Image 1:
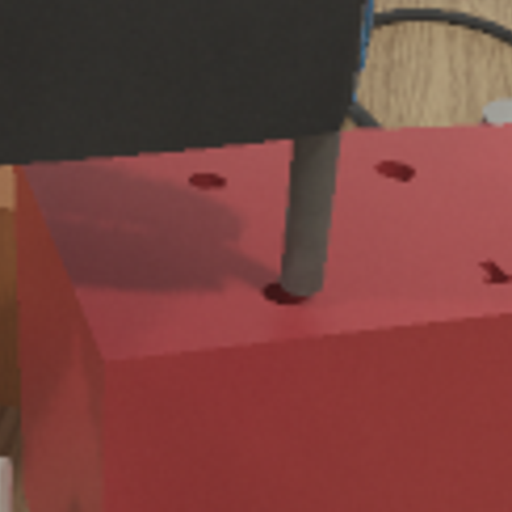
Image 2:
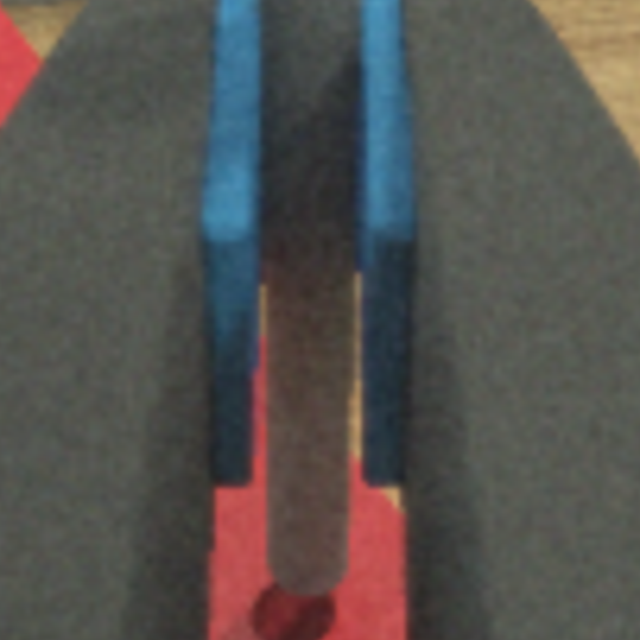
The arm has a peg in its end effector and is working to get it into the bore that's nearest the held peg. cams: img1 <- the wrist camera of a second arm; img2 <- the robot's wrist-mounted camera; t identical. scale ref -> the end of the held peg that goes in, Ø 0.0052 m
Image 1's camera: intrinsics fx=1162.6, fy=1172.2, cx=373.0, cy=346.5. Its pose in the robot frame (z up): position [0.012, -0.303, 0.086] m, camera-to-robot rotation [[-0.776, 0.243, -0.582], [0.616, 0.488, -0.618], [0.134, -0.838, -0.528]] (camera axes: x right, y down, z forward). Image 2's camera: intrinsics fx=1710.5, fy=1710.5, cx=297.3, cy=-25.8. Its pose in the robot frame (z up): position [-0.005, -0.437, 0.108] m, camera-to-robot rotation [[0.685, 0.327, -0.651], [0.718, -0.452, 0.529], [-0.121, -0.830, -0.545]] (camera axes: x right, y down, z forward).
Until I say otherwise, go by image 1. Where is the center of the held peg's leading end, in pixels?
[301, 282]
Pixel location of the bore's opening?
[285, 293]
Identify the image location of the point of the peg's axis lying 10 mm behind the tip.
[309, 210]
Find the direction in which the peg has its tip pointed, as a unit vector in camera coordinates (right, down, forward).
[-0.12, 0.77, 0.63]
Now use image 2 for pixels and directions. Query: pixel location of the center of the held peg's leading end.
[308, 561]
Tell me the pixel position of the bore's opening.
[293, 613]
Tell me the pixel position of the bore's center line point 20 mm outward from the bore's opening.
[250, 391]
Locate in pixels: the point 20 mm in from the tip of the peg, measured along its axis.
[308, 330]
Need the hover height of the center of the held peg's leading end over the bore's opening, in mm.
2.5
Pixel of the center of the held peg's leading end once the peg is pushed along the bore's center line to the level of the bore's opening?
[312, 586]
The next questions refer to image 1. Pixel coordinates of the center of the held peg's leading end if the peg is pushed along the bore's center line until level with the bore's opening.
[299, 300]
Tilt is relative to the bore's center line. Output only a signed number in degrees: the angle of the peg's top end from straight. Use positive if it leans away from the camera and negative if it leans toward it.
-7
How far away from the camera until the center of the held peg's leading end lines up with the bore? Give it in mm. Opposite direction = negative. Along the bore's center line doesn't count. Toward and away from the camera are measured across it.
1.4
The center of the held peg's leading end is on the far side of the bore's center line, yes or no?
no
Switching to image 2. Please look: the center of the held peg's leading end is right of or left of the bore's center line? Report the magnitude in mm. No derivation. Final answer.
1.5 mm right
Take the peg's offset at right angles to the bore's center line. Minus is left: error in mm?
1.5 mm
